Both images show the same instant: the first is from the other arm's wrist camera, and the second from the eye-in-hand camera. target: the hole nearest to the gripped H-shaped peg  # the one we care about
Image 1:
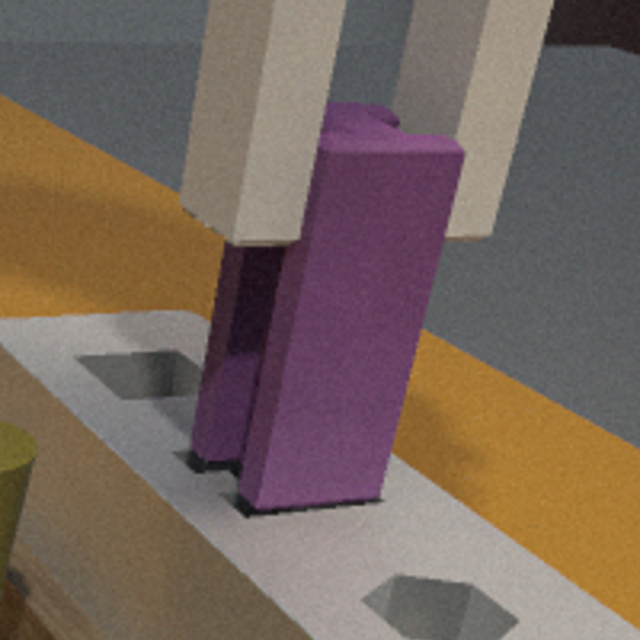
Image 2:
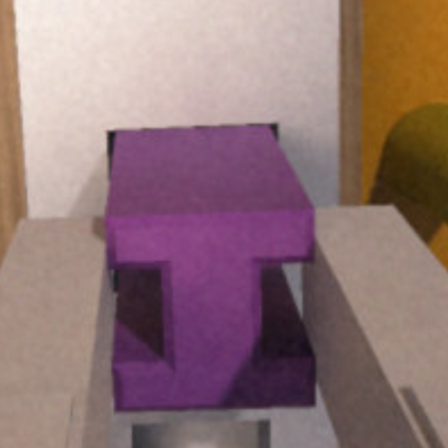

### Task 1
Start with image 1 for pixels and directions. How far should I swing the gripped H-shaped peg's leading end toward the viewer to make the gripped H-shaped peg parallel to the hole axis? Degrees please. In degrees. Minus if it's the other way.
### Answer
0.9
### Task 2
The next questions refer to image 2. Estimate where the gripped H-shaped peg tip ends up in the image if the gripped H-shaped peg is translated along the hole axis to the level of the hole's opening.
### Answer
(193, 199)
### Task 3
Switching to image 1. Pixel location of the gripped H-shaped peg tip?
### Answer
(281, 477)
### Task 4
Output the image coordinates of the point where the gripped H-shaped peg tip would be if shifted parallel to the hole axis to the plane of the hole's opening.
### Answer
(281, 480)
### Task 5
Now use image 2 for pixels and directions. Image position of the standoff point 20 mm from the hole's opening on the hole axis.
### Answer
(201, 245)
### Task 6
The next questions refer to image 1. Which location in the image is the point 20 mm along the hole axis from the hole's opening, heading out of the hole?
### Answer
(296, 364)
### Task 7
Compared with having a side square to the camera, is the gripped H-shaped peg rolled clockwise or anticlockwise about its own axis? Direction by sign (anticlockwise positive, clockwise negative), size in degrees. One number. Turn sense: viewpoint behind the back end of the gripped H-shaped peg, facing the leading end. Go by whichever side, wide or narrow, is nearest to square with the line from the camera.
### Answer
34.9
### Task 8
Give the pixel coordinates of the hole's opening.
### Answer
(276, 476)
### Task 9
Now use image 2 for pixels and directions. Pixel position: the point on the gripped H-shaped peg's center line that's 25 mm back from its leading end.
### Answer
(200, 241)
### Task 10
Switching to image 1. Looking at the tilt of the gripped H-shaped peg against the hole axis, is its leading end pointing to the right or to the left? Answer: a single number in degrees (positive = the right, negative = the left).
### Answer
-1.4
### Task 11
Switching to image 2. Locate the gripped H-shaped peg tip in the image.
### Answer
(193, 200)
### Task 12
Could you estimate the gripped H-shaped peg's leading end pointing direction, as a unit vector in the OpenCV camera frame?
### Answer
[0.05, -0.24, 0.97]
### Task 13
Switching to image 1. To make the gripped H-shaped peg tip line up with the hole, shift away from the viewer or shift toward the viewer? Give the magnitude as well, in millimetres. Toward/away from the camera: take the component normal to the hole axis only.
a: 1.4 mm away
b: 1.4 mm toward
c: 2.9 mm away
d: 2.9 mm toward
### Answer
a
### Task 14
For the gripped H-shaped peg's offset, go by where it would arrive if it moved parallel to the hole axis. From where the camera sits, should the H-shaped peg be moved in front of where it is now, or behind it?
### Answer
behind
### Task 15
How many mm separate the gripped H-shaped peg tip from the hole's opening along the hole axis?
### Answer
0.6 mm
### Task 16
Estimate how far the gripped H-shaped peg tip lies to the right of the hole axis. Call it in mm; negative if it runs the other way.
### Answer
1.0
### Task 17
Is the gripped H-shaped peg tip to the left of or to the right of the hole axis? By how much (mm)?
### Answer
1.0 mm right
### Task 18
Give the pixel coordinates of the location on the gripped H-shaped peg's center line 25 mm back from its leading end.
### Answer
(311, 336)
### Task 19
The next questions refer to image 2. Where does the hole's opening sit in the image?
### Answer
(194, 209)
